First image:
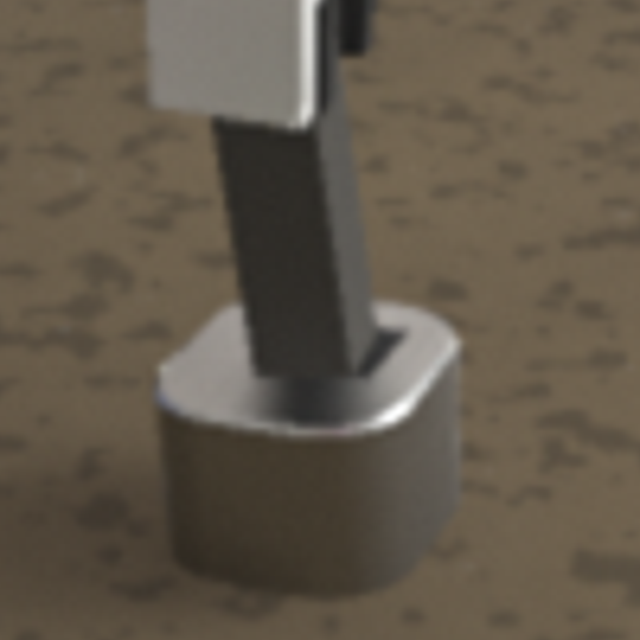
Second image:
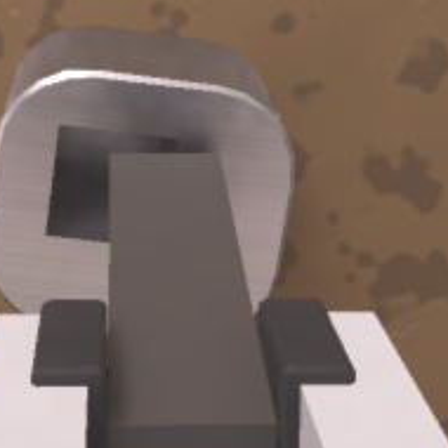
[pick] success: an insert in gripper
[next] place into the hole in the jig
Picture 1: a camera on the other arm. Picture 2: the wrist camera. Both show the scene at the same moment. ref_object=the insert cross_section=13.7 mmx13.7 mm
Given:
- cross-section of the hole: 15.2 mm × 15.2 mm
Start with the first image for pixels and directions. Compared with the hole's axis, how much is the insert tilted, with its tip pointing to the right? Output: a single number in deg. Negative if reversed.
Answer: +5
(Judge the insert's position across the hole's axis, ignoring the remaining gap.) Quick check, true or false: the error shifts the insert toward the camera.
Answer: True
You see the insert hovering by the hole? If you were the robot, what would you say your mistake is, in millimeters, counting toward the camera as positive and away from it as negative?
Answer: +6.2 mm
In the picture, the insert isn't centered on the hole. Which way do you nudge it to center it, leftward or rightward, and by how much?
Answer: Rightward, 3.0 mm
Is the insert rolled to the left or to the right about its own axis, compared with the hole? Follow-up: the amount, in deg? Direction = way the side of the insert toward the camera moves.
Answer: Right, 8°
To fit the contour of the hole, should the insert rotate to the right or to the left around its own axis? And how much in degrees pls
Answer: Left, 8°
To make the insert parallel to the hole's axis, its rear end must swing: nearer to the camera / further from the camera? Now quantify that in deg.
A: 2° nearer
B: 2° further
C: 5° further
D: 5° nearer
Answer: A
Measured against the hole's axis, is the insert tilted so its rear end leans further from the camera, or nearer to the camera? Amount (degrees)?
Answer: Further, 2°
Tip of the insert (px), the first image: (316, 353)
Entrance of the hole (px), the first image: (338, 347)
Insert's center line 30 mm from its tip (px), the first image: (284, 143)
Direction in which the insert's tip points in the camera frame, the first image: [0.10, 0.88, 0.47]
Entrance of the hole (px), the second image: (110, 187)
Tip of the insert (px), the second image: (164, 202)
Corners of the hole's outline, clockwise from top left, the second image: (59, 124), (177, 138), (161, 249), (45, 235)
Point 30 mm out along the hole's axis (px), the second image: (110, 295)
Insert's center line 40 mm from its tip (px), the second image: (182, 401)
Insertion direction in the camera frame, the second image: [0.00, -0.20, 0.98]
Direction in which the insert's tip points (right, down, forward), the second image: [0.00, -0.29, 0.96]
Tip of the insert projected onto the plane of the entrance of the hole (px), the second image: (163, 195)
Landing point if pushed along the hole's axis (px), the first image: (317, 369)
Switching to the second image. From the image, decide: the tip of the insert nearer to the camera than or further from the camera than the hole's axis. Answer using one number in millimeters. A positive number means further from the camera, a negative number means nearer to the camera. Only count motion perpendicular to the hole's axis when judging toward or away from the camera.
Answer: +1.5
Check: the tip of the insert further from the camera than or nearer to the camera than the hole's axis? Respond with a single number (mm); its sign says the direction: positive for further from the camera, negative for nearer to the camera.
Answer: +1.5
